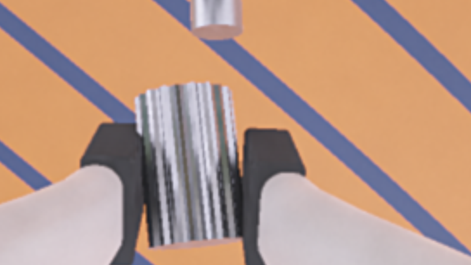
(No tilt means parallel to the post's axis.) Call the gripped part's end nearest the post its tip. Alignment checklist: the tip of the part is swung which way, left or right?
left
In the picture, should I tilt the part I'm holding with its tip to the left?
No
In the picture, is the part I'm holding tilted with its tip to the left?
Yes
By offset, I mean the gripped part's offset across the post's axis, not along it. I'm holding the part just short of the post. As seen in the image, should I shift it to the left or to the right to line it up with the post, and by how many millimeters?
To the right, 5.7 mm
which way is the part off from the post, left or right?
left
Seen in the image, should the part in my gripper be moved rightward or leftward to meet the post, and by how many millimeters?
Rightward, 5.7 mm
